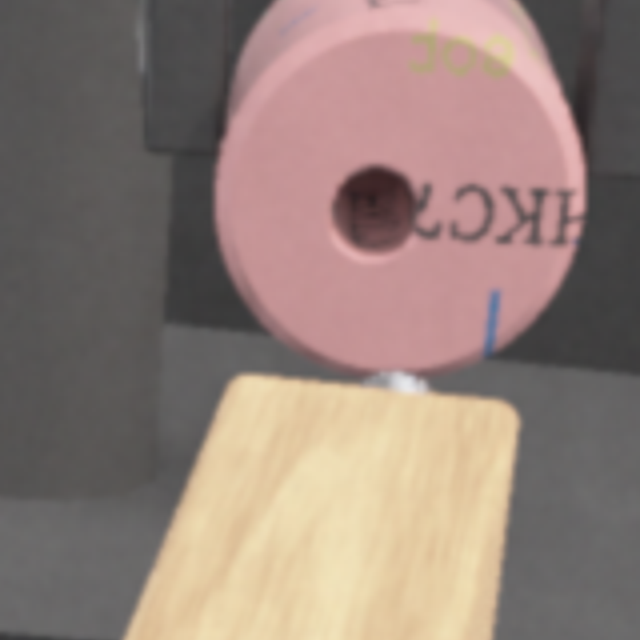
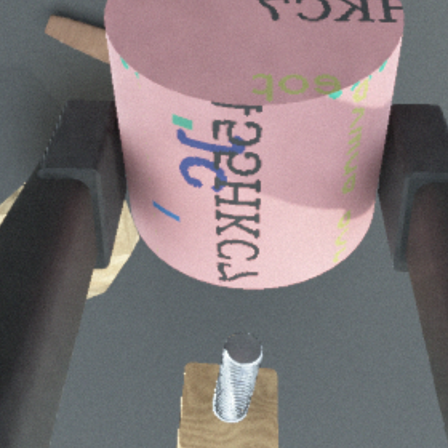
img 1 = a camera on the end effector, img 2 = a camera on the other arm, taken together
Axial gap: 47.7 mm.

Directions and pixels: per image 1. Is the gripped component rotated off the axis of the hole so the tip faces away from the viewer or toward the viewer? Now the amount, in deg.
away, 1.4°
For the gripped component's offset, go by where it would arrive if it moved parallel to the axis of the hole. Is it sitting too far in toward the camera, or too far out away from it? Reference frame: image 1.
Too far out away from it
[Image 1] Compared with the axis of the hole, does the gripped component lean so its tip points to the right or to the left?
right
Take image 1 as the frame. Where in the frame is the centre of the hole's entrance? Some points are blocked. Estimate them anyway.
(374, 214)
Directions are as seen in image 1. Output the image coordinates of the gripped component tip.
(393, 416)
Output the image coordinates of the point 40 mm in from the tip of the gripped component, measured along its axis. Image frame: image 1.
(331, 624)
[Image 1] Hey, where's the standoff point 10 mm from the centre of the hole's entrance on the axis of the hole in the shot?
(376, 243)
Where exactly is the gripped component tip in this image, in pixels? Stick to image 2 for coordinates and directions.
(243, 348)
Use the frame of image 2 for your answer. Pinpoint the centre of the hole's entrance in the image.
(236, 194)
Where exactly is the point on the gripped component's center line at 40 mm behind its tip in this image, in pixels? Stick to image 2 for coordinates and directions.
(221, 444)
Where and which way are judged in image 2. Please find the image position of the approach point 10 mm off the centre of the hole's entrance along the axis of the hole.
(237, 236)
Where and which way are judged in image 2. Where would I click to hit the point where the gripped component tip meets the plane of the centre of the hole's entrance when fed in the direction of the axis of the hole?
(244, 180)
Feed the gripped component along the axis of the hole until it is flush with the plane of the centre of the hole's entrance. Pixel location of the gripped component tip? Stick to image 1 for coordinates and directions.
(383, 245)
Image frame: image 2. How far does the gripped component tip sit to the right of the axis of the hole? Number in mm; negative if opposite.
1.2
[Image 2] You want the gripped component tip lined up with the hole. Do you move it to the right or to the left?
left
